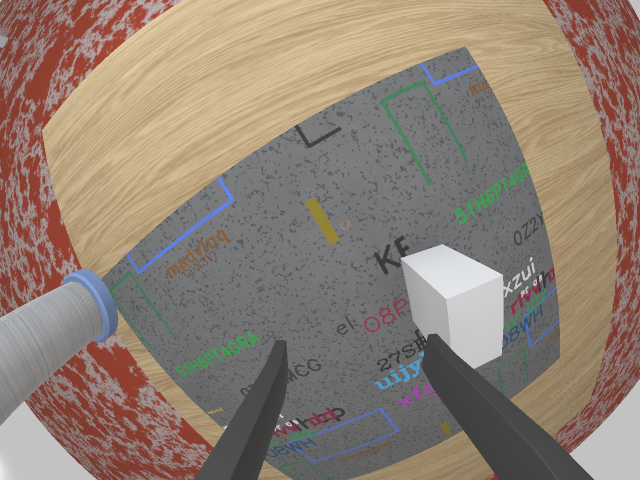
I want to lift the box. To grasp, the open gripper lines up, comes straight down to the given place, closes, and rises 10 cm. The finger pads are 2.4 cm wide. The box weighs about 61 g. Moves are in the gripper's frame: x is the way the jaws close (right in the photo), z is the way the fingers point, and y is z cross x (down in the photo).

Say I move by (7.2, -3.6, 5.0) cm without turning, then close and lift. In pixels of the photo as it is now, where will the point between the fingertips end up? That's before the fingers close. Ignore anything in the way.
(446, 265)

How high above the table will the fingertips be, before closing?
4.5 cm

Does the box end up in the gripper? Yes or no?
Yes

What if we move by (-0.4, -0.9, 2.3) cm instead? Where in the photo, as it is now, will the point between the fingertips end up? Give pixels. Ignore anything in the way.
(347, 323)

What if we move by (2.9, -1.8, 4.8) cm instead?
(391, 293)

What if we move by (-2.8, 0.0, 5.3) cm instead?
(310, 314)

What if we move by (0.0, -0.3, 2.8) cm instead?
(353, 327)
